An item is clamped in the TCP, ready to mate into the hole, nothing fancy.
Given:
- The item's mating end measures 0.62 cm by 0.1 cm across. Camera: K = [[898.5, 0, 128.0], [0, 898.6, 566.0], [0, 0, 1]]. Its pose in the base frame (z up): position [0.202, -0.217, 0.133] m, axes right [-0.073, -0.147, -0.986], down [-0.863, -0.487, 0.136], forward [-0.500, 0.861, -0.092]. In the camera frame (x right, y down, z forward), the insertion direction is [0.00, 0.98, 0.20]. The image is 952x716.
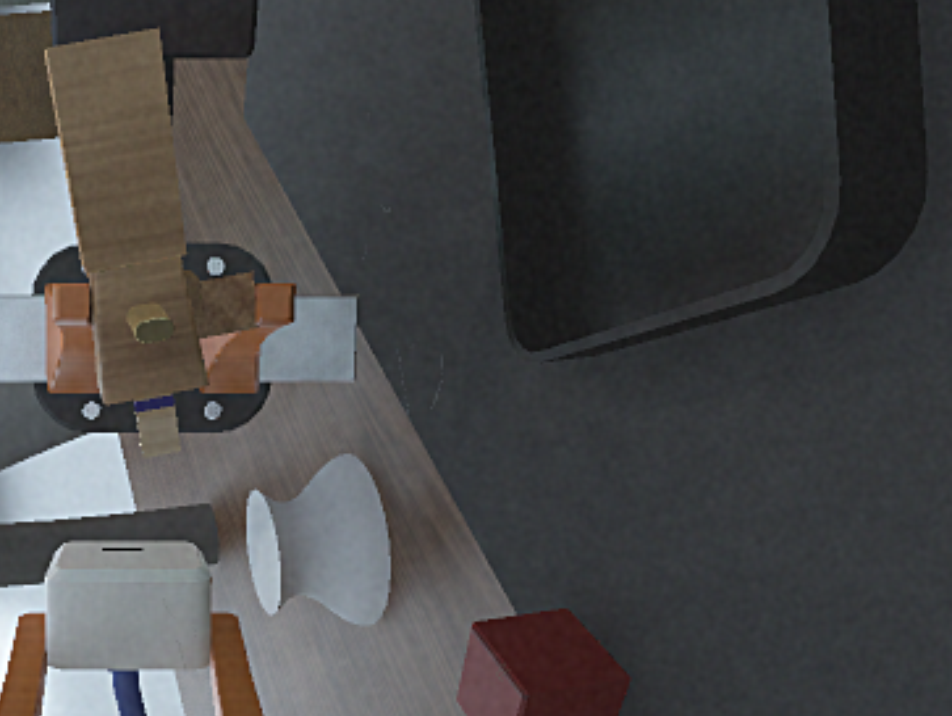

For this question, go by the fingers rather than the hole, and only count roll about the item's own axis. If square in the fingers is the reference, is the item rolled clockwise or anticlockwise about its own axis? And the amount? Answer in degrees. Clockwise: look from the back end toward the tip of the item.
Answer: Hard to tell from this view: somewhere between 13° clockwise and 19° anticlockwise. I'd look again from closer, or from another side.
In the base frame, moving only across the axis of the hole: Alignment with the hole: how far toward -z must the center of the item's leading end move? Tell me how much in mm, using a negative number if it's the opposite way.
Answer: -5.5
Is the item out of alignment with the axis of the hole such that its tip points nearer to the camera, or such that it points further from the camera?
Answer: further
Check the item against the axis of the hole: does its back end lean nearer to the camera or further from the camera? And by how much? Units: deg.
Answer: nearer, 16°
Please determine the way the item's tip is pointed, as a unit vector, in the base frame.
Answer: [-1.00, -0.05, -0.08]
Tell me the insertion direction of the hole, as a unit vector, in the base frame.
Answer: [-0.95, -0.30, 0.11]
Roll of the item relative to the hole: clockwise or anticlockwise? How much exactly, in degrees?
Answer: Hard to tell from this view: somewhere between 12° clockwise and 20° anticlockwise. A closer look or another angle would help.
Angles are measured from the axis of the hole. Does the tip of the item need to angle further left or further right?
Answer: Further left
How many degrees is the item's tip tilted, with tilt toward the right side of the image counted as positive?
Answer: 9°
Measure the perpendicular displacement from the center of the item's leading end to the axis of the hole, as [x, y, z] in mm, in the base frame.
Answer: [-2.0, 8.4, 5.5]
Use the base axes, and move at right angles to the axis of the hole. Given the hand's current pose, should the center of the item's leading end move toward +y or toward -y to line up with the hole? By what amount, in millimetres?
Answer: +y, 8.4 mm
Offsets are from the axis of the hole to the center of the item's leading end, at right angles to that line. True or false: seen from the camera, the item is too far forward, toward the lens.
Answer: True
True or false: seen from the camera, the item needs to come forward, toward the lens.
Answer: False
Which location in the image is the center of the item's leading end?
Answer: (161, 453)
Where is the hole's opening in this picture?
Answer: (122, 549)
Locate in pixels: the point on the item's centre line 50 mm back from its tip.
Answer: (110, 115)
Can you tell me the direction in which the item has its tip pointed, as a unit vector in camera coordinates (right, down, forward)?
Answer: [0.16, 0.87, 0.46]
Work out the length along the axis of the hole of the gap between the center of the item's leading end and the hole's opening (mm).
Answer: 17.4 mm
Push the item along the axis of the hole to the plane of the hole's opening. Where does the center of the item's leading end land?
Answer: (161, 557)
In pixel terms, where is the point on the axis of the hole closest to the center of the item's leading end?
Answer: (122, 450)
